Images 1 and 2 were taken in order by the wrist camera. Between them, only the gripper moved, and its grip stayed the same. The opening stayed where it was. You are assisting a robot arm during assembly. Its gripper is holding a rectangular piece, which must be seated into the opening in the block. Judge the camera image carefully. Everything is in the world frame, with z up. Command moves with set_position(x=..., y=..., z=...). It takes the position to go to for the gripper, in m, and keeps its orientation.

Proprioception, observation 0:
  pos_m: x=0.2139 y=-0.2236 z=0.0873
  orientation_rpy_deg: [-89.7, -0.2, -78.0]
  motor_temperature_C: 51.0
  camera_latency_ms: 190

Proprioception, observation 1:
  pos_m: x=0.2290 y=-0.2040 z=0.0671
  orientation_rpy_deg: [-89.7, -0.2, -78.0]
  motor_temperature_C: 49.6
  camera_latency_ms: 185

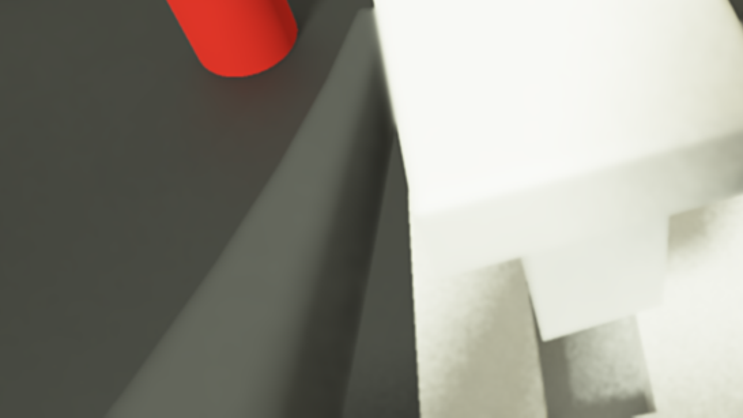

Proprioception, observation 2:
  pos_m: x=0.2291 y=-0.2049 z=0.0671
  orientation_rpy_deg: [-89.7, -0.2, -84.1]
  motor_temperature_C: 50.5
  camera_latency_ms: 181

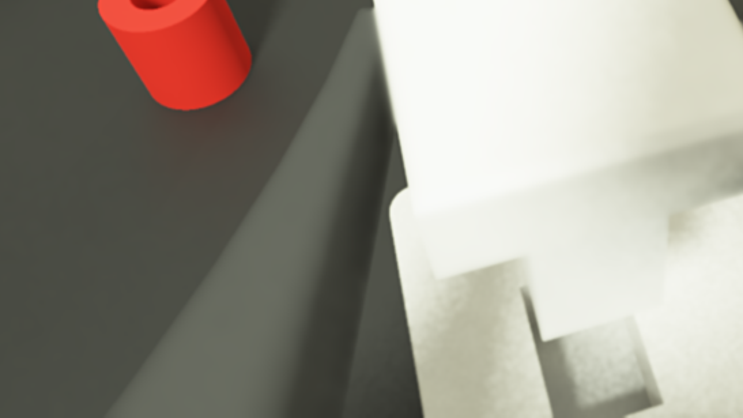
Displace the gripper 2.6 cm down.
set_position(x=0.2291, y=-0.2049, z=0.0411)

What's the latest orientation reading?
[-89.7, -0.2, -84.1]
